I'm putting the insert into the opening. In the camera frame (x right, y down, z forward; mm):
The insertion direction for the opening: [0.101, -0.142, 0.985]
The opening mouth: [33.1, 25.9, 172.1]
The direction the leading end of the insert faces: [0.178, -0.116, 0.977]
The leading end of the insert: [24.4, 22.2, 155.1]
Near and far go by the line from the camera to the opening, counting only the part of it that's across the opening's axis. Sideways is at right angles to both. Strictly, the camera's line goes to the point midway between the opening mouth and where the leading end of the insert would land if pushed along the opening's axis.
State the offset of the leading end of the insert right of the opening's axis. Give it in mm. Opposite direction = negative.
-5.2
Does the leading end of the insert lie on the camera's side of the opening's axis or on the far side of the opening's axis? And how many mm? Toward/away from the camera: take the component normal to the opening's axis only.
7.7 mm to the camera's side
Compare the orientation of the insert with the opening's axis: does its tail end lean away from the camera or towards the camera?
towards
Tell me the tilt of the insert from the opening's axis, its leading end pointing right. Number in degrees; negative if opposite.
4
